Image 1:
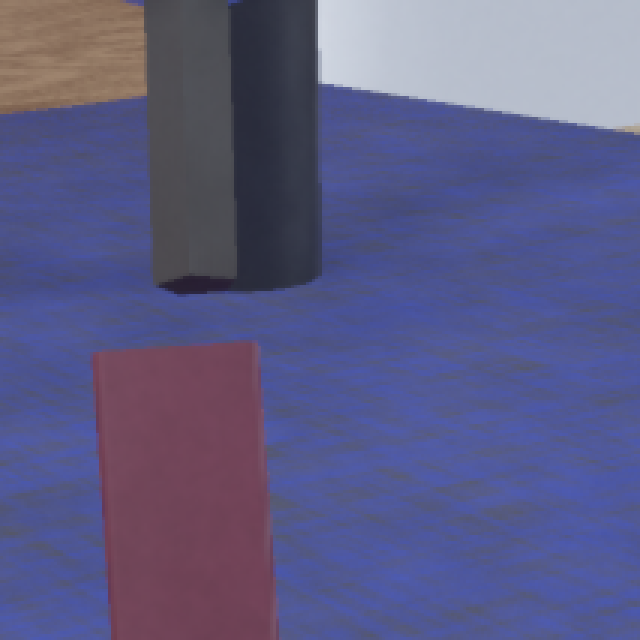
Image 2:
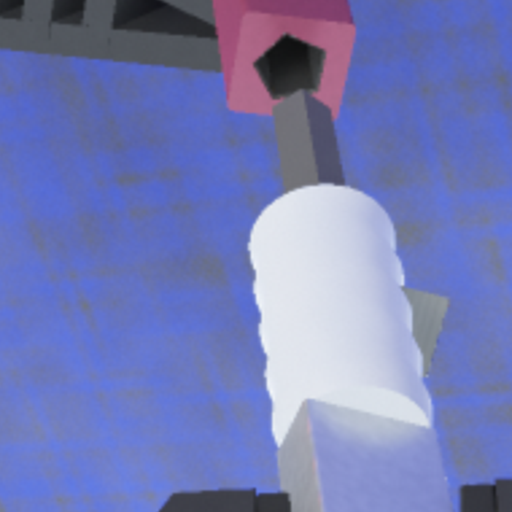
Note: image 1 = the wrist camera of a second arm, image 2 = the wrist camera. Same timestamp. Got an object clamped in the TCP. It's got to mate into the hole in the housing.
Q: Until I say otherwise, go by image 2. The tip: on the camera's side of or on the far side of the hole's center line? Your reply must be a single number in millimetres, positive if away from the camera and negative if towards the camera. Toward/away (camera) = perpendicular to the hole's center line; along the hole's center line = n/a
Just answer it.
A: 1.5

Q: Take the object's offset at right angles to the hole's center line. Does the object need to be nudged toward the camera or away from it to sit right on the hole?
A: Toward it

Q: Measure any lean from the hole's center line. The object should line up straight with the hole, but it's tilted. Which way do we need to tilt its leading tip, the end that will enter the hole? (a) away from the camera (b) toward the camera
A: a

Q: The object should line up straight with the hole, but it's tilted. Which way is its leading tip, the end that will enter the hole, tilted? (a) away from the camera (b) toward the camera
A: b

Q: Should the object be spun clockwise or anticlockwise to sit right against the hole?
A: anticlockwise

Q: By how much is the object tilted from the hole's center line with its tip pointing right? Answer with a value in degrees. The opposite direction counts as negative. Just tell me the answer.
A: 1

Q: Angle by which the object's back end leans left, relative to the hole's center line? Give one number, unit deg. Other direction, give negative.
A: 1
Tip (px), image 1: [197, 285]
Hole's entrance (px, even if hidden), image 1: [174, 364]
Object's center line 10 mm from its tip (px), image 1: [191, 81]
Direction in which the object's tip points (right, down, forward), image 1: [0.03, 1.00, -0.01]
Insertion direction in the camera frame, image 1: [0.07, 1.00, -0.01]
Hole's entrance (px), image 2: [291, 68]
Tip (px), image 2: [300, 114]
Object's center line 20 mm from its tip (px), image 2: [330, 289]
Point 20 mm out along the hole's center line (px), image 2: [322, 225]
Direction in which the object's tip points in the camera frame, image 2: [-0.11, -0.71, 0.70]
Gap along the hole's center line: 3.9 mm
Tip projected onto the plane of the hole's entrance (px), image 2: [294, 86]
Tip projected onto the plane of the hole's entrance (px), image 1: [203, 364]
